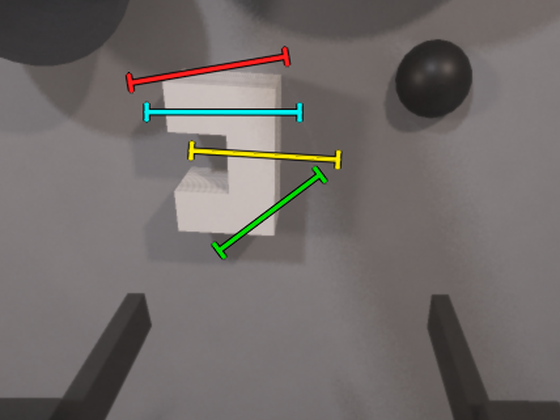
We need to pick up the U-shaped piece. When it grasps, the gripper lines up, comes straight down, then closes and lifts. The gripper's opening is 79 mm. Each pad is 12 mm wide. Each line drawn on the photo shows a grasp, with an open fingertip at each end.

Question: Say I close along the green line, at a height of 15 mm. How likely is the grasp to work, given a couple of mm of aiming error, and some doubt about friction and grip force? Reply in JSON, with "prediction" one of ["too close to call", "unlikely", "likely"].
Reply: {"prediction": "unlikely"}
